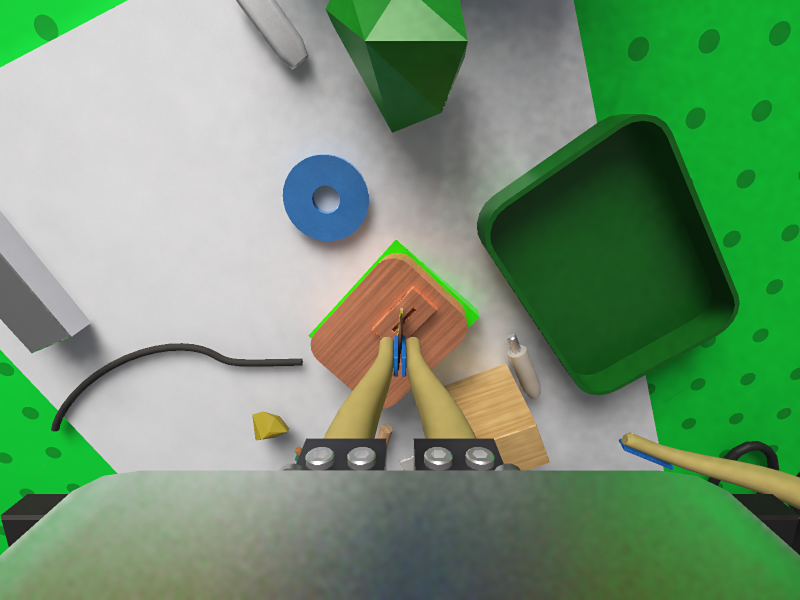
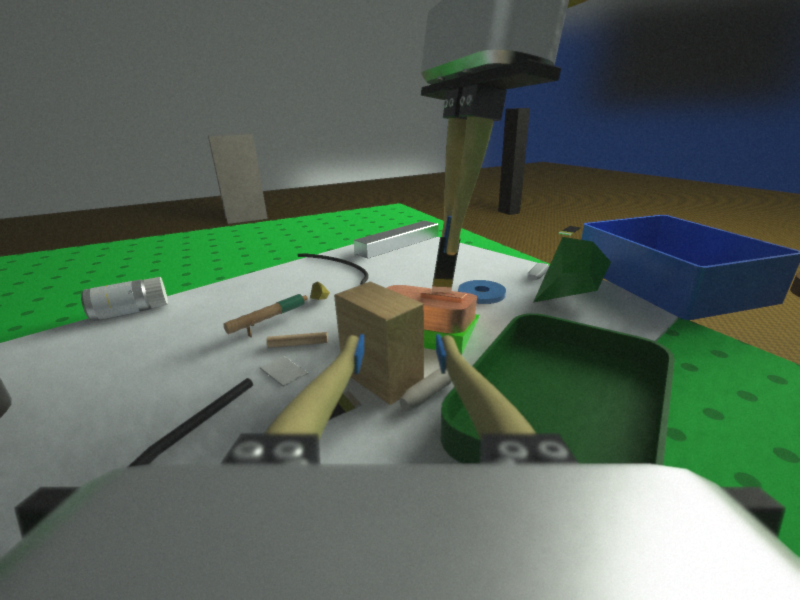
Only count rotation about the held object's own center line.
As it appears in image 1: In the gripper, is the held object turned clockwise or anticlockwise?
Clockwise
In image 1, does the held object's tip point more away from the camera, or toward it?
Away
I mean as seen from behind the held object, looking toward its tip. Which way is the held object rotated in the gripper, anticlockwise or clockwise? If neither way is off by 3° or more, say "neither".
Clockwise
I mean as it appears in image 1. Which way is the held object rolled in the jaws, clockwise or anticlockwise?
Clockwise
